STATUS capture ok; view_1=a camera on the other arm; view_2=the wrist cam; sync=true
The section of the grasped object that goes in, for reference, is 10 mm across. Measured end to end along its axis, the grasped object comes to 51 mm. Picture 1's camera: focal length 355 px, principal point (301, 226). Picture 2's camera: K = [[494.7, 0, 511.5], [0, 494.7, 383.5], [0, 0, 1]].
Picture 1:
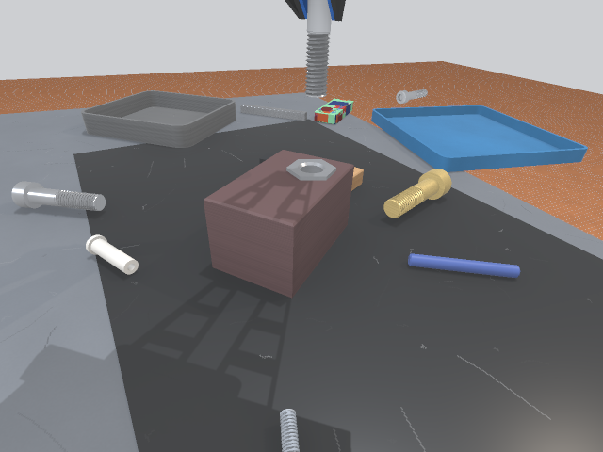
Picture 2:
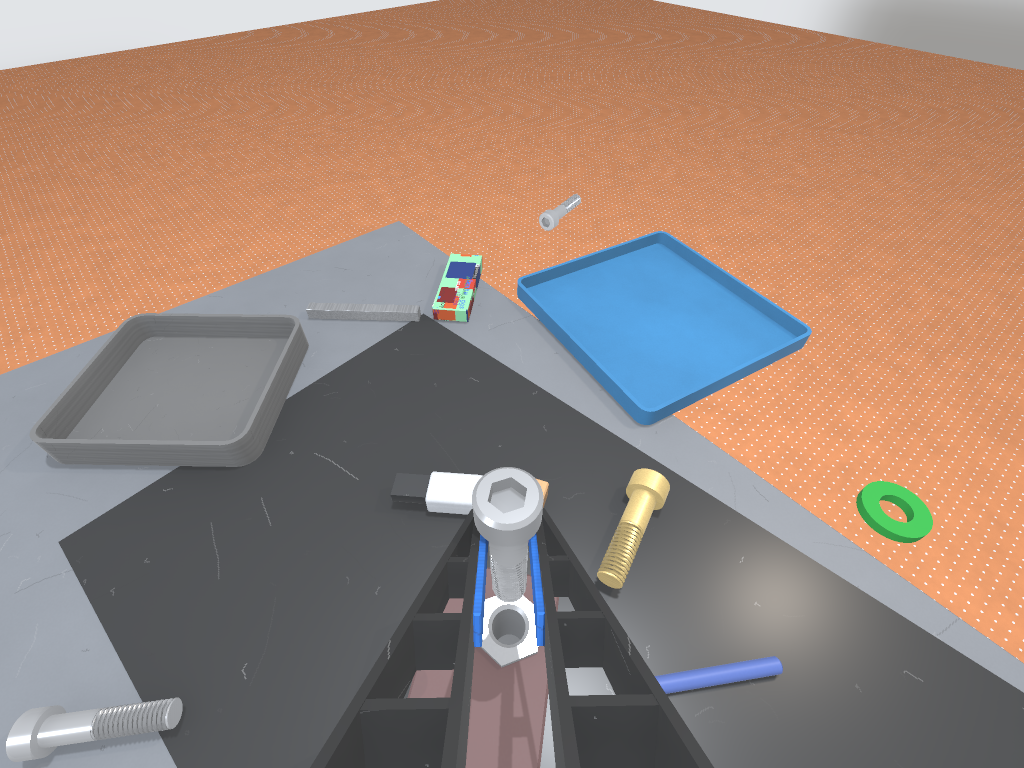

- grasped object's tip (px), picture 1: (315, 95)
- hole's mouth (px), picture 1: (311, 167)
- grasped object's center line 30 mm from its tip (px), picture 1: (319, 17)
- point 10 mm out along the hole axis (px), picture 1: (312, 148)
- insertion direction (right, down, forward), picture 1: [-0.03, 0.84, 0.54]
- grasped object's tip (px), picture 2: (509, 585)
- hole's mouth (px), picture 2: (508, 625)
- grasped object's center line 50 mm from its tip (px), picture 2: (507, 496)
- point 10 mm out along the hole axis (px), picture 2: (508, 615)
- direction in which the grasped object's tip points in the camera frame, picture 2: [0.00, 0.68, 0.73]
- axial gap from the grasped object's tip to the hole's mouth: 35 mm
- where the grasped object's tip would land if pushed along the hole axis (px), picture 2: (509, 625)
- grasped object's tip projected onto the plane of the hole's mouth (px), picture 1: (312, 167)
